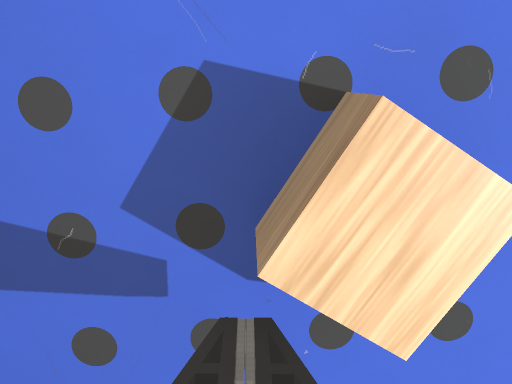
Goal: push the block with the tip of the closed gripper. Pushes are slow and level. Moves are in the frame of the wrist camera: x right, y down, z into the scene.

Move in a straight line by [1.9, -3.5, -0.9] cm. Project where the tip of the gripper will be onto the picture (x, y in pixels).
[325, 200]

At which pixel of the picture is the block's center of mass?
[374, 217]

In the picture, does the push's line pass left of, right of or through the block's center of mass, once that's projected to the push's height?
Left of it

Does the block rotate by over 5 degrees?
Yes.

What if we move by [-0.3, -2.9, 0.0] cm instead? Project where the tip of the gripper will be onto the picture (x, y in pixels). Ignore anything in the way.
[234, 224]

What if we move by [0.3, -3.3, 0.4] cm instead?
[256, 209]

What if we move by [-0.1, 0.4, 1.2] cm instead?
[241, 337]
